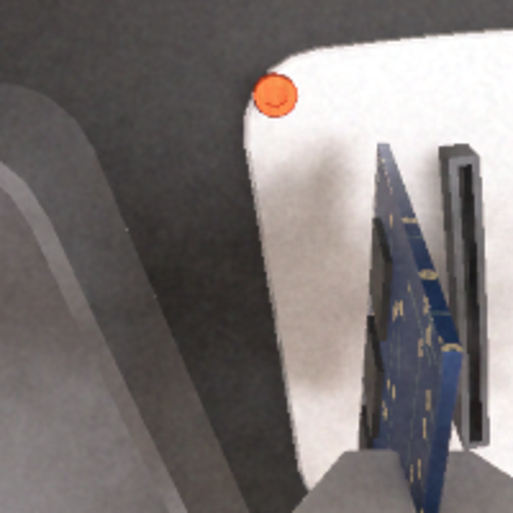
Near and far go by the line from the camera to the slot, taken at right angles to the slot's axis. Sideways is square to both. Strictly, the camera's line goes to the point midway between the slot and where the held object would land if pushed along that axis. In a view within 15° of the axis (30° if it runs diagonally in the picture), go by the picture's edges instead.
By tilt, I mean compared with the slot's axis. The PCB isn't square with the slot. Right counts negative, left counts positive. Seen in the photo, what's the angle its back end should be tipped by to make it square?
-4°
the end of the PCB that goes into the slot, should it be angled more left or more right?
left
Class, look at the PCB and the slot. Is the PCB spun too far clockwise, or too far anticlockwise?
clockwise
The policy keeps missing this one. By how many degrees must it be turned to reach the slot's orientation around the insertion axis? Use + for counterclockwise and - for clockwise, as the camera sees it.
9°
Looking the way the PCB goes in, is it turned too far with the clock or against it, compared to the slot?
With it
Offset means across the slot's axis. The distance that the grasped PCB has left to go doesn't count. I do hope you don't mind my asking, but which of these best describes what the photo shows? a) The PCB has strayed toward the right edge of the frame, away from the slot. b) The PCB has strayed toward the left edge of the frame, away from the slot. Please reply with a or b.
b
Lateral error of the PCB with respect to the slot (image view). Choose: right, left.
Left
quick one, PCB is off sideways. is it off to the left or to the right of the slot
to the left
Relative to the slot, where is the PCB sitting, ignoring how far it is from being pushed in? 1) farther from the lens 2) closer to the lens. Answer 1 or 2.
2
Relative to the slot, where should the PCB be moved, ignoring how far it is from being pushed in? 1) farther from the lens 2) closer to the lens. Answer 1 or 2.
1
